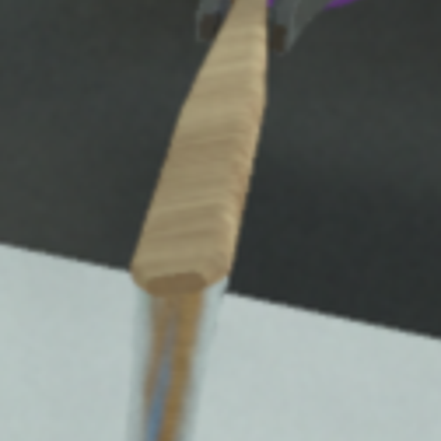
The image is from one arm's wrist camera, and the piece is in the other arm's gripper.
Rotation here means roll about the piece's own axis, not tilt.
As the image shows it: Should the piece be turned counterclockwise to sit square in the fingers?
No

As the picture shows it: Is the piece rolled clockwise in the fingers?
No

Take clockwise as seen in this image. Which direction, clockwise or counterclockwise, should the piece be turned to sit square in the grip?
Clockwise

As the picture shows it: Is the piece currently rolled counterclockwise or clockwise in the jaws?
Counterclockwise

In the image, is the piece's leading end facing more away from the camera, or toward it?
Toward
